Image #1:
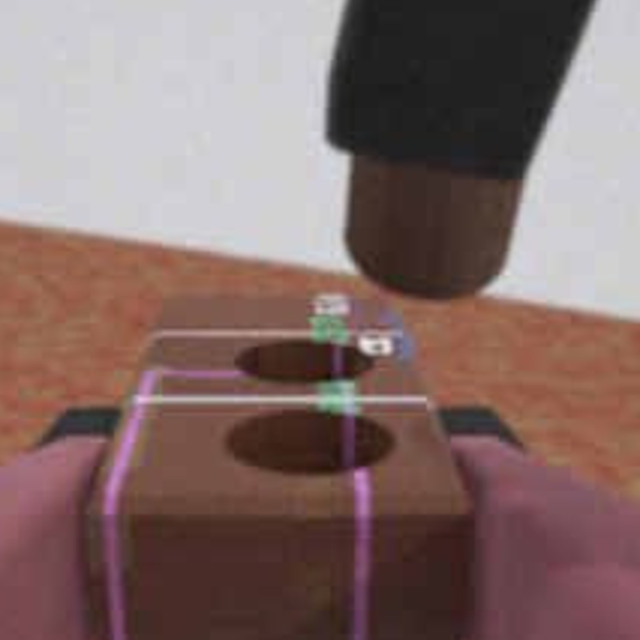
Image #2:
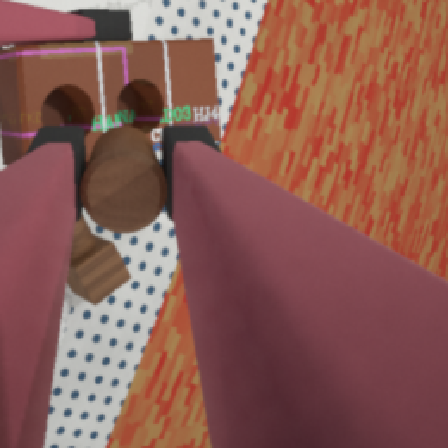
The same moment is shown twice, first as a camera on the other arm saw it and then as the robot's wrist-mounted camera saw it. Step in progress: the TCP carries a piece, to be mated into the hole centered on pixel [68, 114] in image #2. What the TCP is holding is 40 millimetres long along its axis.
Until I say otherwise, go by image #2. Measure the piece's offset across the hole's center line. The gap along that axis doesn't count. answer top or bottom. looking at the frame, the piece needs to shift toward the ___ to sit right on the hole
top
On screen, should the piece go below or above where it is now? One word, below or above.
above
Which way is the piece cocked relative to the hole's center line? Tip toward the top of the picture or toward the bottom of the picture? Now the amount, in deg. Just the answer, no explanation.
up, 7 degrees
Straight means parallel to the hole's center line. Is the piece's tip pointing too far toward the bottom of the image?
No
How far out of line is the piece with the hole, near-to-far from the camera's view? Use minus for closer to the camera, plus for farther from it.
+6.8 mm
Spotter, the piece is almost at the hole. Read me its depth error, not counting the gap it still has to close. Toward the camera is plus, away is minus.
-6.8 mm
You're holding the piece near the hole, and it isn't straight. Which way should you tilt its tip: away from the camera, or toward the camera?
toward
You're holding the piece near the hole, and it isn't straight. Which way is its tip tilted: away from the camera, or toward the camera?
away
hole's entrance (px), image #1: [309, 440]
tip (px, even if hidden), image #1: [424, 250]
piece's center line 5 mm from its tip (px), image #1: [431, 206]
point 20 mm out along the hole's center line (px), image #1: [311, 201]
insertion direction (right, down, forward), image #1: [0.00, 0.96, 0.29]
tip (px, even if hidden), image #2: [123, 156]
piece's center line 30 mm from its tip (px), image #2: [123, 181]
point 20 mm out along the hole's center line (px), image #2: [111, 115]
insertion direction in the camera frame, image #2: [-0.54, 0.02, 0.84]
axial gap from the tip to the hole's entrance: 14.9 mm
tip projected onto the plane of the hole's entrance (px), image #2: [91, 152]
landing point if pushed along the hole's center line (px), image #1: [418, 416]
